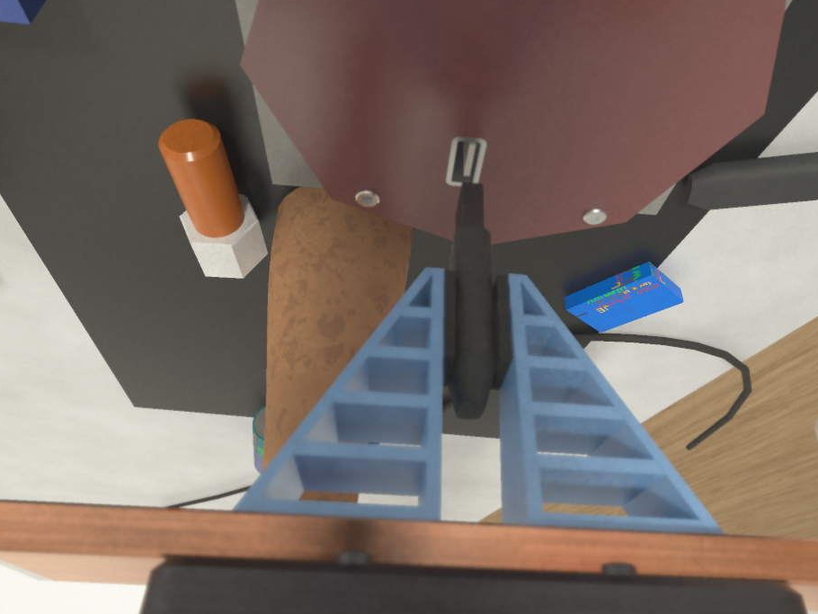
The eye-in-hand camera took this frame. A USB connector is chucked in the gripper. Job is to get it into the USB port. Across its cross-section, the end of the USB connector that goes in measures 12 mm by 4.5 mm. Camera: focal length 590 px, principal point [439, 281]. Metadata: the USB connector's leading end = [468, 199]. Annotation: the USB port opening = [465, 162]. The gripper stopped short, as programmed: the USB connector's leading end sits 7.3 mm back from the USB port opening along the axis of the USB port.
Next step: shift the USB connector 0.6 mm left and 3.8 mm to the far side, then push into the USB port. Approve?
Not yet. That move goes the wrong way. Tilt the USB connector's back end 3 deg to the near side, pivoting on its tip. Move the USB connector 0.6 mm left and 3.8 mm to the near side. Then slide it straight in.

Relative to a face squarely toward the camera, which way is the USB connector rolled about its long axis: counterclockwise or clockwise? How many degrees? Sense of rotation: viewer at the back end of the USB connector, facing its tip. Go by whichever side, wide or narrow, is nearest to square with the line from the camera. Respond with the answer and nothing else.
clockwise, 8 deg

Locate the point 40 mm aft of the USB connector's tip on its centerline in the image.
[470, 374]

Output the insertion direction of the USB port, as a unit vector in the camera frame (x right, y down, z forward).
[0.02, -0.84, 0.55]

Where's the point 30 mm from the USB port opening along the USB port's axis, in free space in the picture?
[466, 277]

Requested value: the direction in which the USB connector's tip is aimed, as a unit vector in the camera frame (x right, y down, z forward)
[0.02, -0.86, 0.51]

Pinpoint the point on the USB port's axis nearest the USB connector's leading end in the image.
[465, 187]

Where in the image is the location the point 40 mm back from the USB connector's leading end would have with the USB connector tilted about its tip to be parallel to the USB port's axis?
[470, 369]

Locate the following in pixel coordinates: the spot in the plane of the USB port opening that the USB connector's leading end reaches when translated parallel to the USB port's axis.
[468, 175]
